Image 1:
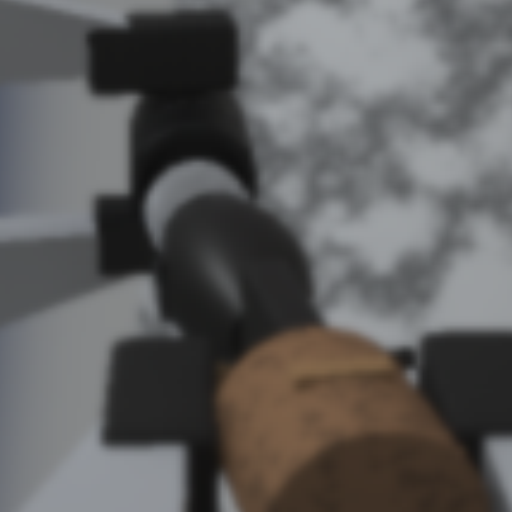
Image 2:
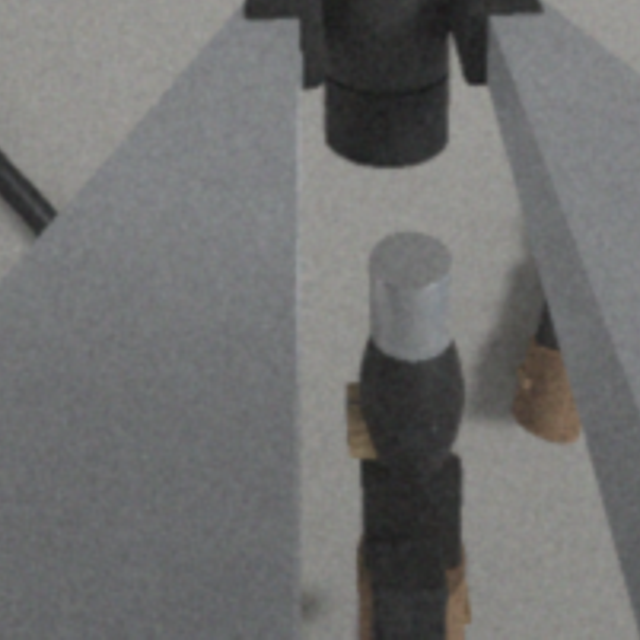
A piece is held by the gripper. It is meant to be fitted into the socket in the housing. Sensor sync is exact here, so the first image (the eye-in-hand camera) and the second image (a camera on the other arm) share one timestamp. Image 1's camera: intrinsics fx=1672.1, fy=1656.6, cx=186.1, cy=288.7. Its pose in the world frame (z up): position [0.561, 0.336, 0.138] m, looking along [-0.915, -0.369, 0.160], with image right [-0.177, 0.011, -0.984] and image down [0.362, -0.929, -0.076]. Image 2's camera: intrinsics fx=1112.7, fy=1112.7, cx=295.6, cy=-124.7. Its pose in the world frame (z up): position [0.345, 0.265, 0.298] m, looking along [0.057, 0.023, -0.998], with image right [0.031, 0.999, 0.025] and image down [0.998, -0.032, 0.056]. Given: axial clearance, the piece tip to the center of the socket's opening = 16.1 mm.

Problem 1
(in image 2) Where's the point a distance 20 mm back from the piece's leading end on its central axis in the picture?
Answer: (411, 381)
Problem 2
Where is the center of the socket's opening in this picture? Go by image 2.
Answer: (386, 138)
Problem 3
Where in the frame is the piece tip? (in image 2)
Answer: (411, 258)
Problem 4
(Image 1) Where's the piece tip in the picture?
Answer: (195, 208)
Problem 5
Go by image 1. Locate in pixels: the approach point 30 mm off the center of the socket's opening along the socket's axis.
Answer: (203, 283)
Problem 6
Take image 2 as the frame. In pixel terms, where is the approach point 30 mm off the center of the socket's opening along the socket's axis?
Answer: (387, 355)
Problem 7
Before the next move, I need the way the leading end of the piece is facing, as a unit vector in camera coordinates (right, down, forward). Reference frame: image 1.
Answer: [-0.16, -0.35, 0.92]
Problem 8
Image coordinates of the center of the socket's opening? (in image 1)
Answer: (193, 186)
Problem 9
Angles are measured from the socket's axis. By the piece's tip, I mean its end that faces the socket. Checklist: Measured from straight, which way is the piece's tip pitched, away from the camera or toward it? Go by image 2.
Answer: The tip is pitched 8° toward the camera.
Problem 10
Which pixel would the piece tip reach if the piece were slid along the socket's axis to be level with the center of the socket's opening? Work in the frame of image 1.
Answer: (190, 162)
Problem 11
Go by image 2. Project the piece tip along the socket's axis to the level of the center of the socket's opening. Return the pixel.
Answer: (411, 139)
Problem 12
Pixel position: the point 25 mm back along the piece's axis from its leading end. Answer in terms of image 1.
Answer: (241, 292)
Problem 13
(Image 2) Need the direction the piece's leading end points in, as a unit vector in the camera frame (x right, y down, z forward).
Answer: [-0.04, -0.92, -0.39]
